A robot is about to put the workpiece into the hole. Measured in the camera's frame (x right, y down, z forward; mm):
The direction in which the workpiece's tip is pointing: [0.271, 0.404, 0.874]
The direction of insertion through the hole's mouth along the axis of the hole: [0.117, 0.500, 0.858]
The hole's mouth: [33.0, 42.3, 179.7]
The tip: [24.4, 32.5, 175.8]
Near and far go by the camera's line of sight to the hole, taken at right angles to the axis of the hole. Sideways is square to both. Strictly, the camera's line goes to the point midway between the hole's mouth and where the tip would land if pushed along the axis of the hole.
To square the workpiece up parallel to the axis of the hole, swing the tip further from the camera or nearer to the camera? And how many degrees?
7 deg nearer
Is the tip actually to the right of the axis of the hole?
no
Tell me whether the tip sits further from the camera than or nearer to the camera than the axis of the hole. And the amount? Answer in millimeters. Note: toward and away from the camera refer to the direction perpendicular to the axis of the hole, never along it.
5 mm further
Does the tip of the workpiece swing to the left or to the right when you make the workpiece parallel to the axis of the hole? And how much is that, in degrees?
8 deg left
